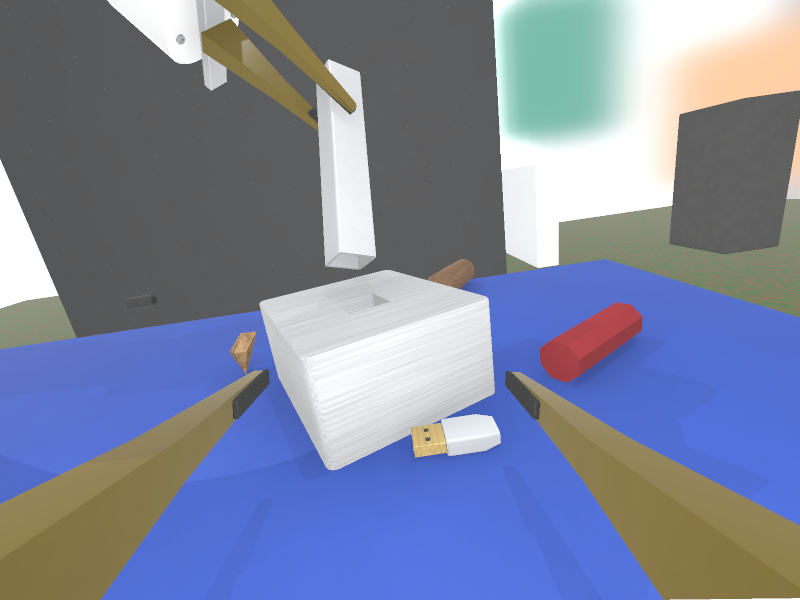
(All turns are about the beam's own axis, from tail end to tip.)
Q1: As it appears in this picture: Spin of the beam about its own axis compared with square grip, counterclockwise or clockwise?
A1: Clockwise
